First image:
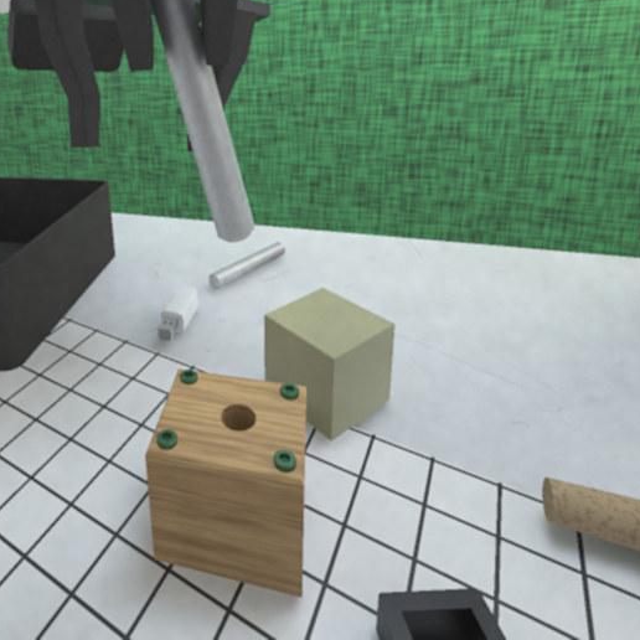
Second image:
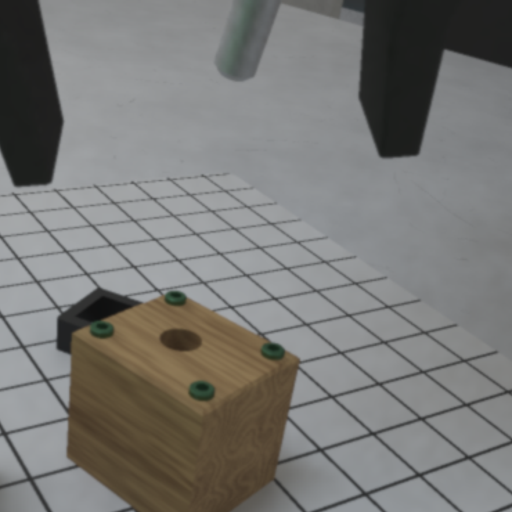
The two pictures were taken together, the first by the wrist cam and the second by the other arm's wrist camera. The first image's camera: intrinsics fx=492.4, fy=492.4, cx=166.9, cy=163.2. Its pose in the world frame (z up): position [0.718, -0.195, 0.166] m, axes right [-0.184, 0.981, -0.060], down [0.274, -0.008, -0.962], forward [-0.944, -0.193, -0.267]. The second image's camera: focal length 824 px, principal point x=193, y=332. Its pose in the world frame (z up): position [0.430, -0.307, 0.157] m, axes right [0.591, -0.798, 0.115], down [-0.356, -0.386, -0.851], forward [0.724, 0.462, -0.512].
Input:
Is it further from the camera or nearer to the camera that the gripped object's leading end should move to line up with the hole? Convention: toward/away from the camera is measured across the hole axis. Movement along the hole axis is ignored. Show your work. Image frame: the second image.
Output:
The second image: tip at x=232, y=74, hole at x=180, y=339
The first image: tip at x=237, y=237, hole at x=238, y=417
Let g be the gap along the axis, d the offset away from the second image's camera, and s the offset to the right in the second image
s ≈ 4.0 mm
In the second image it looks 62.9 mm out along the axis: 0.85 g + 0.52 d - 0.01 s = 62.9
In the first image it looks 42.8 mm out along the axis: 0.73 g - 0.59 d - 0.33 s = 42.8
Solving: g = 68.2 mm, d = 9.6 mm
Answer: Nearer
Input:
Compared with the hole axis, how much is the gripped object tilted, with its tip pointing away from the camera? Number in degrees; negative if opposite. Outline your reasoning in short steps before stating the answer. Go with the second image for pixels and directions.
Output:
Tip at x=232, y=74
10 mm back along its center line: x=246, y=33
If it were straight, that would be at x=238, y=30
The difference has a component of 1.3 px nearer to the camera
At about 0.86 px/mm, that's 1.3 / 0.86 = 1.5 mm
Its rear end leans asin(1.5 / 10) = 9° that way, so its tip points further from the camera
Answer: 9
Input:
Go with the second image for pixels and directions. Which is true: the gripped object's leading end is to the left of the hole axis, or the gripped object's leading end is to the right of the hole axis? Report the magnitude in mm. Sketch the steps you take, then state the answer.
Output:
Tip at x=232, y=74, hole at x=180, y=339
Gap along the axis ≈ 67.9 mm
Pushed straight in, it lands at x=197, y=323
Its miss has a component of 14.8 px to the right
Scale that way ≈ 3.69 px/mm
Offset = 14.8 / 3.69 = 4.0 mm
Answer: Right, 4.0 mm
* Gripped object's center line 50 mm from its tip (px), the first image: x=186, y=52
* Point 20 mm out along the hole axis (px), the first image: x=237, y=364
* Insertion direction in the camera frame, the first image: [0.06, 0.96, 0.27]
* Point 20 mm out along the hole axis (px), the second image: x=189, y=272
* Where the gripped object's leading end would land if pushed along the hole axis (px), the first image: x=242, y=443
